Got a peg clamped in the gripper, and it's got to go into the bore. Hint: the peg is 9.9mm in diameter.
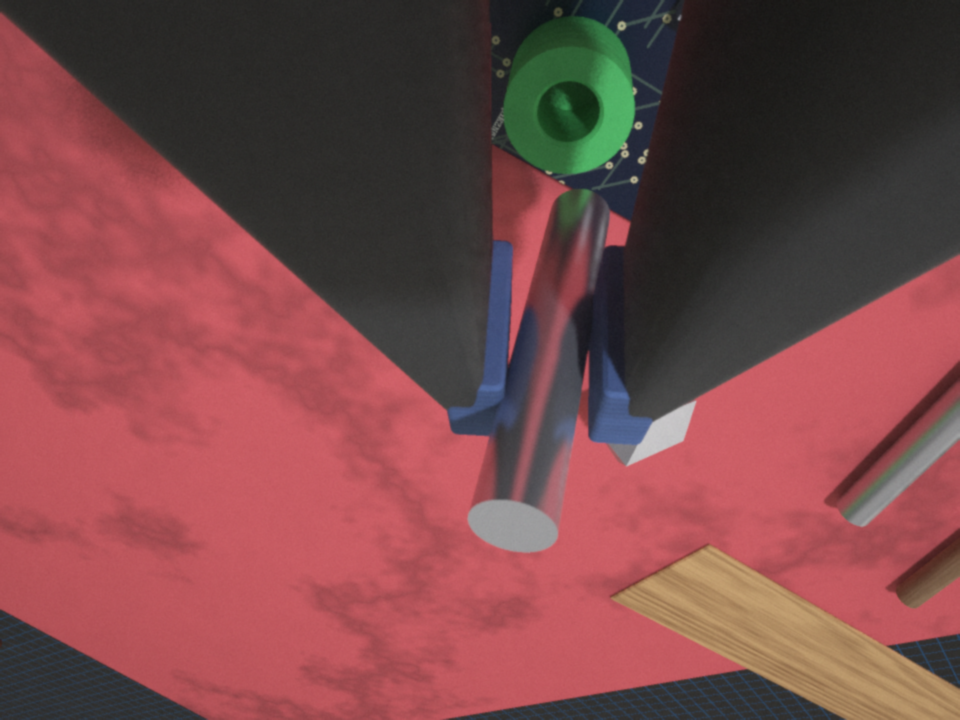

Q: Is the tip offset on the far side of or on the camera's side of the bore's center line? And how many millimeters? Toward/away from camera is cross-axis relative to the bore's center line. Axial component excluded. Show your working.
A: Tip at (580, 215), bore at (568, 114)
Gap along the axis ≈ 13.9 mm
Pushed straight in, it lands at (580, 175)
Its miss has a component of 60.9 px away from the camera
Scale that way ≈ 5.43 px/mm
Offset = 60.9 / 5.43 = 11.2 mm
So: 11.2 mm to the far side
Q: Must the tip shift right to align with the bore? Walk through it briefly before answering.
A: Tip at (580, 215), bore at (568, 114)
Gap along the axis ≈ 13.9 mm
Pushed straight in, it lands at (580, 175)
Its miss has a component of 14.8 px right
Scale that way ≈ 5.78 px/mm
Offset = 14.8 / 5.78 = 2.6 mm
So: No
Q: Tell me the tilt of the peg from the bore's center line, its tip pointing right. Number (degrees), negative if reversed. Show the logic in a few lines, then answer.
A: Tip at (580, 215)
50 mm back along its center line: (528, 450)
If it were straight, that would be at (575, 442)
The difference has a component of 46.8 px left
At about 8.7 px/mm, that's 46.8 / 8.7 = 5.4 mm
Its back end leans asin(5.4 / 50) = 6° that way, so its tip points right
So: 6
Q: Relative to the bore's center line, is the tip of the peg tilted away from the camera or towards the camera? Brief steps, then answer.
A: If it were straight, the peg would be seen about 30° from end-on
It's seen about 33° from end-on
Its back end leans 33 - 30 = 3° away from the camera, so its tip points towards the camera
So: Towards
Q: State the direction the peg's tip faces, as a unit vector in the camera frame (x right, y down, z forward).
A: [0.21, -0.70, 0.69]
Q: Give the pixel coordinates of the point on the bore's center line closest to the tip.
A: (566, 151)
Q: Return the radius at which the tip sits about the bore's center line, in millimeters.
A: 11.5
